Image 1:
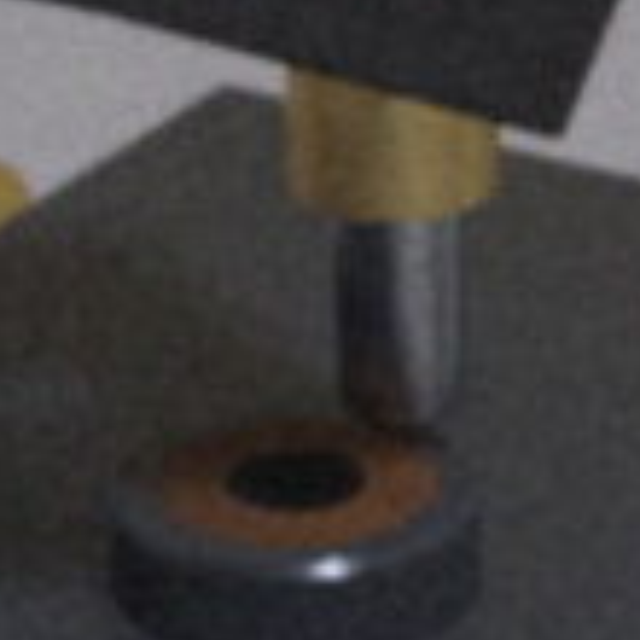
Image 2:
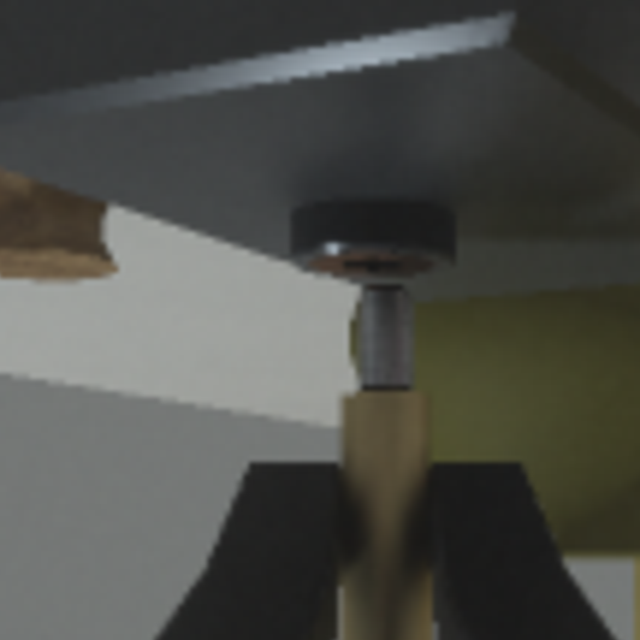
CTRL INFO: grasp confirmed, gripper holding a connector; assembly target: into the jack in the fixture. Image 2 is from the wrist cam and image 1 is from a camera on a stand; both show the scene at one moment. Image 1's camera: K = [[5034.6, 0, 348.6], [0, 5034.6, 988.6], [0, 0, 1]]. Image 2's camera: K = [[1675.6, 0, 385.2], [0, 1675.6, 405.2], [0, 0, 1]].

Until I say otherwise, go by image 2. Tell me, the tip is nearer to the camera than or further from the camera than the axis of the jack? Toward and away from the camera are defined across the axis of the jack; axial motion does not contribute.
Further
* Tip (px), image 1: [403, 413]
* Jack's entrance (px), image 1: [295, 481]
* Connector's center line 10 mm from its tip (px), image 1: [395, 199]
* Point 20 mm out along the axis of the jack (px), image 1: [284, 38]
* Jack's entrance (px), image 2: [372, 264]
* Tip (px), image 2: [385, 287]
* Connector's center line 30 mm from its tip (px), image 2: [385, 591]
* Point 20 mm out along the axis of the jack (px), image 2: [371, 473]
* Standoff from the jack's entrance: 1.1 mm
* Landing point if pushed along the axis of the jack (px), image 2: [385, 276]
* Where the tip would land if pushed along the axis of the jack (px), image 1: [403, 435]

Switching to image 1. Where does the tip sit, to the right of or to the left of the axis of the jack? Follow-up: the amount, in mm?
Right, 4.7 mm

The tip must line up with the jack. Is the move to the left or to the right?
Left
